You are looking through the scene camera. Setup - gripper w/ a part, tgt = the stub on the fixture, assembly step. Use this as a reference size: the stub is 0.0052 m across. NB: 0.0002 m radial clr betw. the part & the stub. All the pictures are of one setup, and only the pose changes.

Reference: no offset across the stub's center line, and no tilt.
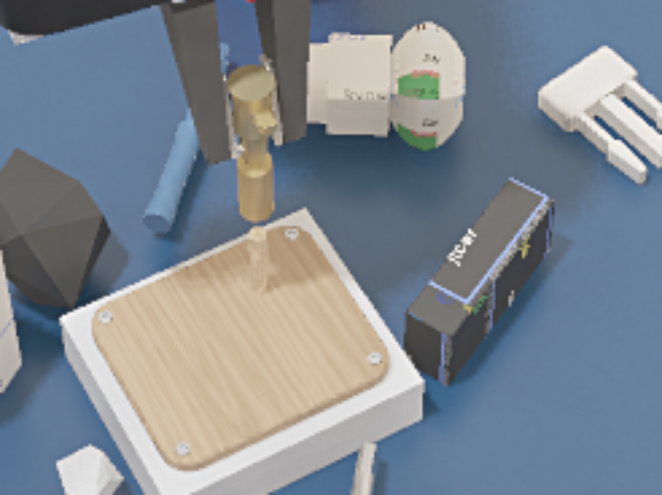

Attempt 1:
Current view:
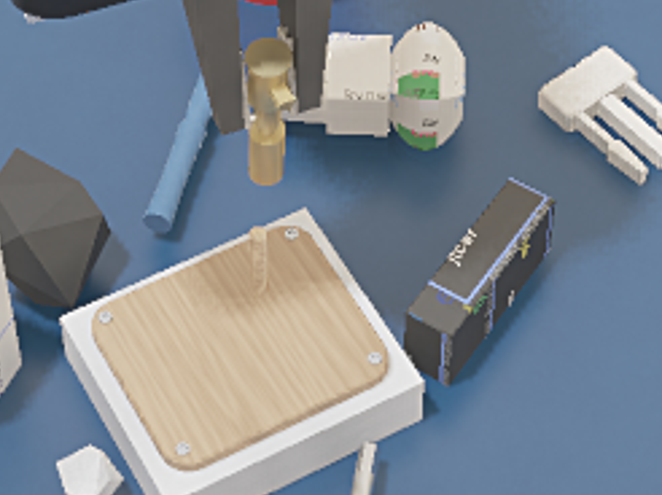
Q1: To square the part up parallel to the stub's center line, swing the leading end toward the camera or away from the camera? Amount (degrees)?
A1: 6° toward
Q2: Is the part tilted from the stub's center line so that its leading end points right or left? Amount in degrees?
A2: 2° left
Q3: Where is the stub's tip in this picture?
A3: (257, 234)
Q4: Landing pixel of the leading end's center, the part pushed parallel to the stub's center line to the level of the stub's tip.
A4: (268, 239)

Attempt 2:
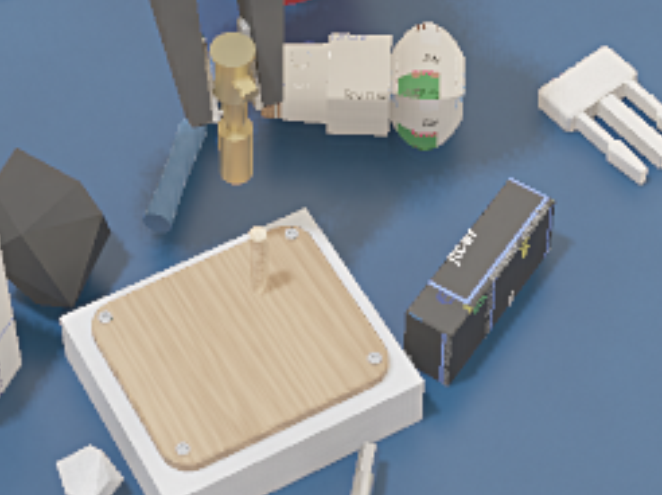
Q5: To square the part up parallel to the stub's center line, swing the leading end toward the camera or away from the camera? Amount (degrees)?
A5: 1° toward
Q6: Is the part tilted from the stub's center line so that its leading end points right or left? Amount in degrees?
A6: 1° left
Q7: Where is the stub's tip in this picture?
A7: (257, 234)
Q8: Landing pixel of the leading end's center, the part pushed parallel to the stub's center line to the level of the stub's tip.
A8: (237, 181)
